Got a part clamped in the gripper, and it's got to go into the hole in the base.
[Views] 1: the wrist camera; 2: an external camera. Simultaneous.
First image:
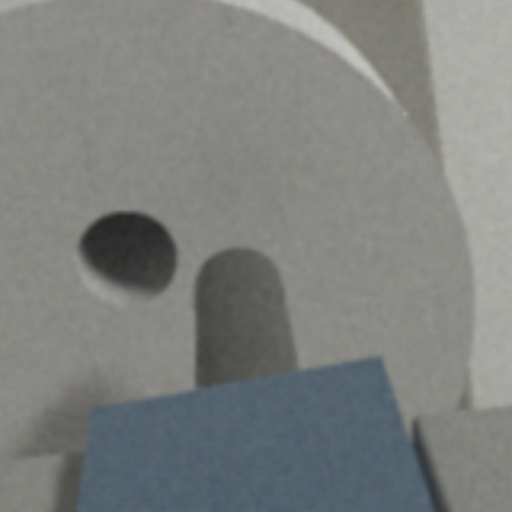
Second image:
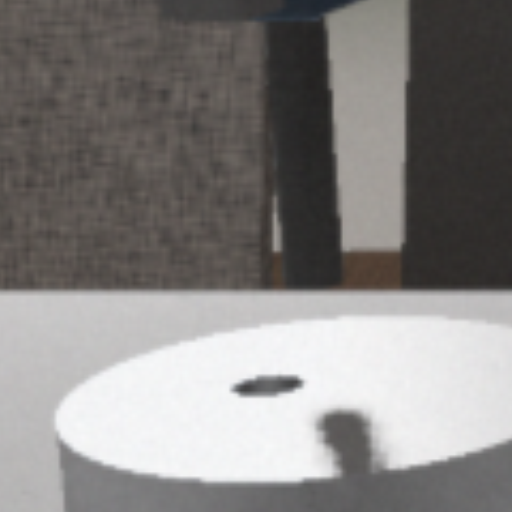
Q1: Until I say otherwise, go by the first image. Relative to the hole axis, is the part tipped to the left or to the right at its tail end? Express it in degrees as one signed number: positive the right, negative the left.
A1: -1
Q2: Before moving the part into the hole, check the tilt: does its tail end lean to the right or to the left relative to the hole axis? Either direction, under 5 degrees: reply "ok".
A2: ok
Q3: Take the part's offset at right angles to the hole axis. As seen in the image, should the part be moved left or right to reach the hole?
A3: Left
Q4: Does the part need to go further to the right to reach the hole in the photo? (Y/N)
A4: N
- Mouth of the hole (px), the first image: [127, 258]
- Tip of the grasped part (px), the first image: [238, 289]
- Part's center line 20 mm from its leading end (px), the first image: [248, 383]
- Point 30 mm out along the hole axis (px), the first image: [120, 389]
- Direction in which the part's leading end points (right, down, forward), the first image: [-0.06, -0.37, 0.93]
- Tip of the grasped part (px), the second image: [313, 282]
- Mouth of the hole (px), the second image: [268, 385]
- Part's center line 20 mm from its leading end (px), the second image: [303, 138]
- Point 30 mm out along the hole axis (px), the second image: [254, 170]
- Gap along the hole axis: 12 mm
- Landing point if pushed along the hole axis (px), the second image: [318, 364]
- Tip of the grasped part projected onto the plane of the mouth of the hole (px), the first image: [231, 246]
